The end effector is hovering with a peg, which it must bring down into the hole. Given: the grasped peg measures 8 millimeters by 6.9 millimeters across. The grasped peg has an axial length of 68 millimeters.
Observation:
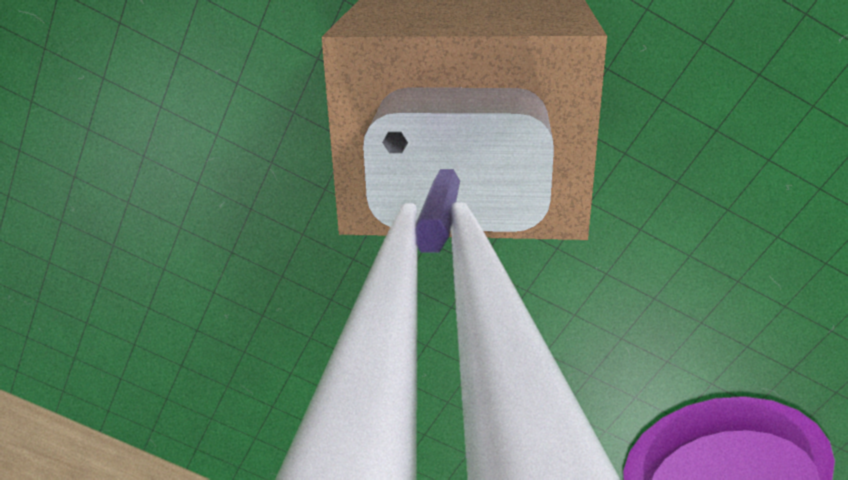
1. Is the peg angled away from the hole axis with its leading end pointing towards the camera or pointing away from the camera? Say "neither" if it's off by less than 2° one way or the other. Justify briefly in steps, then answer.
Leading end at [446, 180]
50 mm back along its center line: [435, 217]
If it were straight, that would be at [433, 264]
The difference has a component of 43.5 px towards the camera
At about 3.82 px/mm, that's 43.5 / 3.82 = 11.4 mm
Its back end leans asin(11.4 / 50) = 13° that way, so its leading end points away from the camera
So: away

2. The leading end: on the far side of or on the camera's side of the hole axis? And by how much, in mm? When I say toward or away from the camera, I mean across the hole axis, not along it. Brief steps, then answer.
Leading end at [446, 180], hole at [395, 142]
Gap along the axis ≈ 15.1 mm
Pushed straight in, it lands at [450, 161]
Its miss has a component of 4.4 px away from the camera
Scale that way ≈ 2.99 px/mm
Offset = 4.4 / 2.99 = 1.5 mm
So: far side, 1.5 mm
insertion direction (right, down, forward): [0.09, -0.46, 0.88]
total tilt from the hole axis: 13°
